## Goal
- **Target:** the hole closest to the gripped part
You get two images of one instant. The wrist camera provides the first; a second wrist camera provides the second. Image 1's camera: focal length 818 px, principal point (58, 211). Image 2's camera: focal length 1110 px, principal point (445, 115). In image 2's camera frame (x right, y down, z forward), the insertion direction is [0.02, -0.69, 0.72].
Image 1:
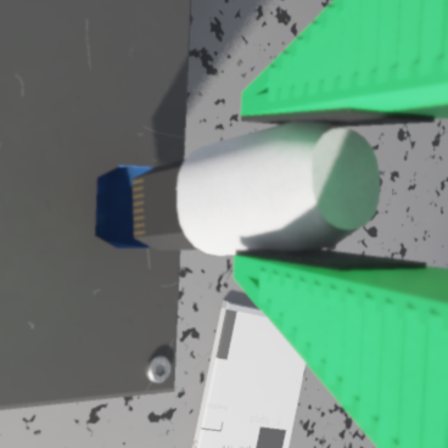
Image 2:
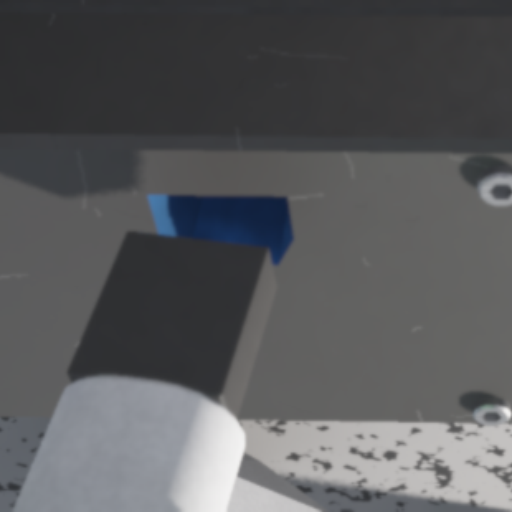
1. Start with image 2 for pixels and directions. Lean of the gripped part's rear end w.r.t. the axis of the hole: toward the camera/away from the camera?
Away

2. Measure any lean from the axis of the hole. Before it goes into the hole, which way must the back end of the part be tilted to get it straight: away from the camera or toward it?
The back end must be tilted 5° toward the camera.

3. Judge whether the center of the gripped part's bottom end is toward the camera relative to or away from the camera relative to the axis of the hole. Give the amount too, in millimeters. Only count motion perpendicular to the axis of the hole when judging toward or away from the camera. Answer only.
2.8 mm toward

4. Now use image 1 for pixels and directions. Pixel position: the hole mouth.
(124, 207)

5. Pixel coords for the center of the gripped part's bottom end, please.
(161, 208)

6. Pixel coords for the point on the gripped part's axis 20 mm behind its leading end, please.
(225, 198)

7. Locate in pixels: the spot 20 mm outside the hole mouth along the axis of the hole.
(187, 212)

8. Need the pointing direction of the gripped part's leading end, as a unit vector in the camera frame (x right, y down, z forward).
[-0.41, 0.08, 0.91]

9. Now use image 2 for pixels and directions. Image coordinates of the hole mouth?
(225, 231)

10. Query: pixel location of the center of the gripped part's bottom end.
(207, 270)

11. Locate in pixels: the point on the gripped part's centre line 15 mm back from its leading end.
(163, 394)

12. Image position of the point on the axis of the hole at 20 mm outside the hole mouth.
(193, 381)

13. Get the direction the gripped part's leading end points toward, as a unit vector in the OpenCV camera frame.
[0.15, -0.73, 0.67]

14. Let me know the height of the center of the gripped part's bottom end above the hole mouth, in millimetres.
8.0

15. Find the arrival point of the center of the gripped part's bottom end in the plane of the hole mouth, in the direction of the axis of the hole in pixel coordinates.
(219, 214)

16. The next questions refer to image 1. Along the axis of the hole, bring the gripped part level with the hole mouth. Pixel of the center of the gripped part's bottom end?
(137, 206)

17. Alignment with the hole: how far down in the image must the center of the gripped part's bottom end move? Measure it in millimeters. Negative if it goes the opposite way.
0.4

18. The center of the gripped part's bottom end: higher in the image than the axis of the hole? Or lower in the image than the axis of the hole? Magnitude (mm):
0.4 mm higher

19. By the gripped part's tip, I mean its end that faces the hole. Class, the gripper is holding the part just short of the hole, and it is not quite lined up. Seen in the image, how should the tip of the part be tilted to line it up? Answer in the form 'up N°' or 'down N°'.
up 7°
